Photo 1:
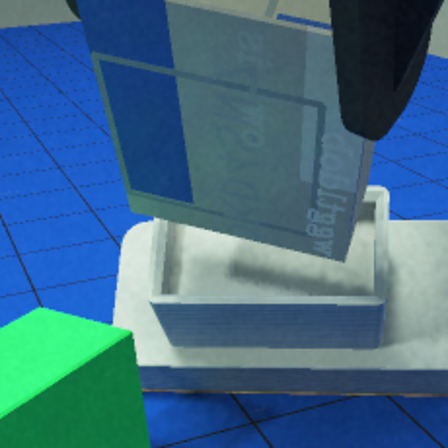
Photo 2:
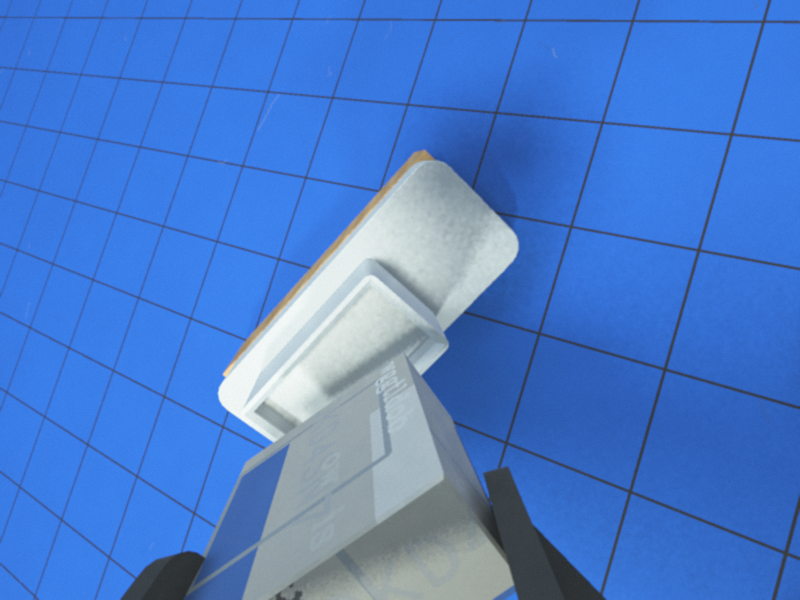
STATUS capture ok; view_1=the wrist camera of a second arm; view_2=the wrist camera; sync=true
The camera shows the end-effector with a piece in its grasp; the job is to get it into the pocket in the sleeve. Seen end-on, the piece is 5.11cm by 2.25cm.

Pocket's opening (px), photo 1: (268, 244)
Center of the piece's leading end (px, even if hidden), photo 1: (250, 199)
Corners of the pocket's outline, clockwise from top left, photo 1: (168, 198), (376, 197), (374, 292), (159, 291)
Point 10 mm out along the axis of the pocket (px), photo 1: (264, 222)
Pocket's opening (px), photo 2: (344, 380)
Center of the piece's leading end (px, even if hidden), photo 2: (349, 438)
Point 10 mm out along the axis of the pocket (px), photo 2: (343, 394)
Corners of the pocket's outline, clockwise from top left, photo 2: (370, 287), (437, 344), (320, 463), (252, 414)
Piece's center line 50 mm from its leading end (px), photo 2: (343, 582)
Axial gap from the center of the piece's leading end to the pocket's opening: 26.5 mm
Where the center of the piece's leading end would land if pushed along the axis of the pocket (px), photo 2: (351, 391)
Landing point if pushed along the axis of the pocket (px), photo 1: (261, 258)
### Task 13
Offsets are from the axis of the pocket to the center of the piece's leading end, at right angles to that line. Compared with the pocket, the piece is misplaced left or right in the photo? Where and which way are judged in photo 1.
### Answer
Left
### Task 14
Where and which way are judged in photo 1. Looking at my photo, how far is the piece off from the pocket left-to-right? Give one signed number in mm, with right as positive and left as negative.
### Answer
-2.5 mm
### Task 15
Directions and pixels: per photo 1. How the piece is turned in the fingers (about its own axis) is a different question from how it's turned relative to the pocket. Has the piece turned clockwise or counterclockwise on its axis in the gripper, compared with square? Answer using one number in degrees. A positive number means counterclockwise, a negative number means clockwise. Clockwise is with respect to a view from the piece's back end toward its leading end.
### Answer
+18
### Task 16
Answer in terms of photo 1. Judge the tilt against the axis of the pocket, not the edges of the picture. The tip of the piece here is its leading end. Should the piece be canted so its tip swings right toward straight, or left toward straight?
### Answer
Right
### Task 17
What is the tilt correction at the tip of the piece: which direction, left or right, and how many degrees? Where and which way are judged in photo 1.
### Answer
Right, 5°
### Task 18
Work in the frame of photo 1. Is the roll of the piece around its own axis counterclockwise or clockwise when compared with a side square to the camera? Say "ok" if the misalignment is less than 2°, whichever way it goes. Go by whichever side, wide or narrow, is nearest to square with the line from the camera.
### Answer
Clockwise
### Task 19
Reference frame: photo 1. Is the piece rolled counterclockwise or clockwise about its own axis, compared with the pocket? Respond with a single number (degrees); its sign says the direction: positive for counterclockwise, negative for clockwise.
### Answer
-13
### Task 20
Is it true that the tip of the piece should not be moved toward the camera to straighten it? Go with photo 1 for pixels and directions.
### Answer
Yes
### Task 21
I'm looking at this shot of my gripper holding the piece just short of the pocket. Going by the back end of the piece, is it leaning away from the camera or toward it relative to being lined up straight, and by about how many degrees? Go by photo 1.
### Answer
Away from the camera, 3°
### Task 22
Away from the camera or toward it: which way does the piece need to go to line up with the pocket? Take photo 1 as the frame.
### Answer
away
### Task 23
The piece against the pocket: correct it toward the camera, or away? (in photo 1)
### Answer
away
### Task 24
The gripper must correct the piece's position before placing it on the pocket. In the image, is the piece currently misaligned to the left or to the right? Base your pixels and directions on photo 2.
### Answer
To the right
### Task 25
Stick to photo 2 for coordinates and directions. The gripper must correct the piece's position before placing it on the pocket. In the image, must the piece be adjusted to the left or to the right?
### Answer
To the left
